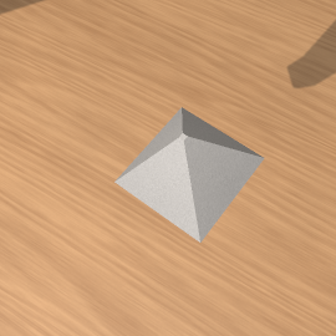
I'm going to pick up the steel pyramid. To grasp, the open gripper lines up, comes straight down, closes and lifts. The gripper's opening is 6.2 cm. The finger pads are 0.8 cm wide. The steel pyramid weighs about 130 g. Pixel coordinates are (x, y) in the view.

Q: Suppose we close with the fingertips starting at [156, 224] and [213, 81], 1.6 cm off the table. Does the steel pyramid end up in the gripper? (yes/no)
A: no
